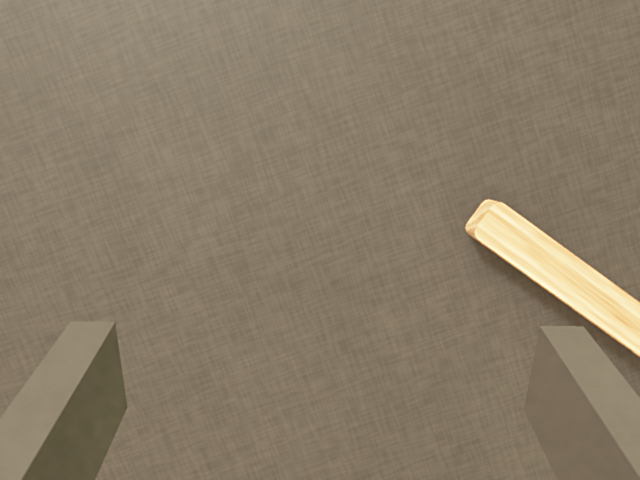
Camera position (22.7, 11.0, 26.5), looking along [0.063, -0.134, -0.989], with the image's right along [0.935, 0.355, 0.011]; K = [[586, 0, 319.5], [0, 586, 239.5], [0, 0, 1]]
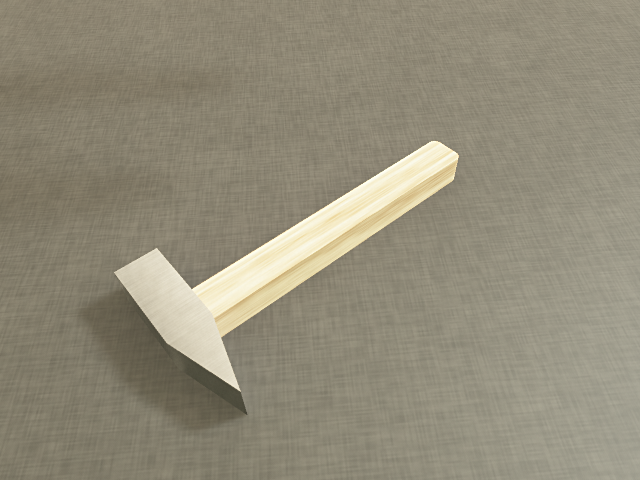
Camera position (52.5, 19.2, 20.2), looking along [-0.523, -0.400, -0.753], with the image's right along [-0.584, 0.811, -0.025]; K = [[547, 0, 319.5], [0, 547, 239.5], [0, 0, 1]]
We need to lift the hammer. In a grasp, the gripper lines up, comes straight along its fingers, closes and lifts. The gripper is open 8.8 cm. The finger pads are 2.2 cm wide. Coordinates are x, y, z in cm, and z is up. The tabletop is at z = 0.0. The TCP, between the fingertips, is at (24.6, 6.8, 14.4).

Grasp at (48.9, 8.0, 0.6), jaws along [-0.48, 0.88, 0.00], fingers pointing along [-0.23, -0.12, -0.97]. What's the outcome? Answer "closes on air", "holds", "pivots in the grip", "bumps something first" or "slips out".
holds
